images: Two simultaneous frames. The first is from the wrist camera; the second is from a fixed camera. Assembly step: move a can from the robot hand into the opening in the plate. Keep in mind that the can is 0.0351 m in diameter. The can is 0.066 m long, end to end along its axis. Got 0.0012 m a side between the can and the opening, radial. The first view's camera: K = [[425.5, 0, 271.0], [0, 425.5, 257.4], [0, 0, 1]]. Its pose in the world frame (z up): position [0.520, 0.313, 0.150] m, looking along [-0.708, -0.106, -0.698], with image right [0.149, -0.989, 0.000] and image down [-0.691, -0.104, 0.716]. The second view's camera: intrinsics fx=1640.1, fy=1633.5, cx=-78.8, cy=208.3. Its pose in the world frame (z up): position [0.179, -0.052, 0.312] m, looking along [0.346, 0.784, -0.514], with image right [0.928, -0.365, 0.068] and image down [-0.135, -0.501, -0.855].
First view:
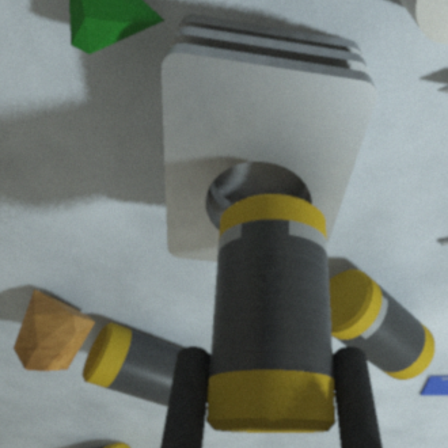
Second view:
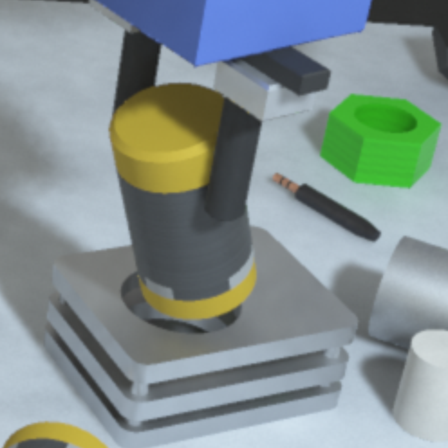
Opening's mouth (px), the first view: (258, 207)
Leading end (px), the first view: (272, 219)
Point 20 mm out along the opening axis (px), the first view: (257, 246)
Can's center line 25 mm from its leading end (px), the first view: (272, 289)
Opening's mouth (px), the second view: (180, 298)
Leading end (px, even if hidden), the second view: (198, 282)
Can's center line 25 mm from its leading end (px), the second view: (188, 223)
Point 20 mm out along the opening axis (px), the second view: (190, 244)
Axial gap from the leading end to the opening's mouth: 8.5 mm
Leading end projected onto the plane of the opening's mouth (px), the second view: (194, 305)
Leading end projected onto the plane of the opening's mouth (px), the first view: (272, 203)

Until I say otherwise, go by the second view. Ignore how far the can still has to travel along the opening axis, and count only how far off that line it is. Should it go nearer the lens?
No

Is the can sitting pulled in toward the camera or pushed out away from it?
Pulled in toward the camera, 2.5 mm.

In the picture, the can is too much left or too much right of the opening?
Too much right

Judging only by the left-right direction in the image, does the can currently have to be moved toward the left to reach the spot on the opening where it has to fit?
Yes

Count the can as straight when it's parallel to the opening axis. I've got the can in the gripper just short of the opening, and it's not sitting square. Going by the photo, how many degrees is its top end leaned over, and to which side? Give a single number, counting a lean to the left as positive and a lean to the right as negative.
14°

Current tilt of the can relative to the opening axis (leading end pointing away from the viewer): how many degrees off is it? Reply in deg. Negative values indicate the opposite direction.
+13

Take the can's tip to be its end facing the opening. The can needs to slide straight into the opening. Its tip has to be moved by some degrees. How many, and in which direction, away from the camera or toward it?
13 degrees, toward the camera.

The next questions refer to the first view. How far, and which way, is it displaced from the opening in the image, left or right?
4.9 mm right

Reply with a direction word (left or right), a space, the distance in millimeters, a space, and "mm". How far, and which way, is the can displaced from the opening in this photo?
right 4.9 mm
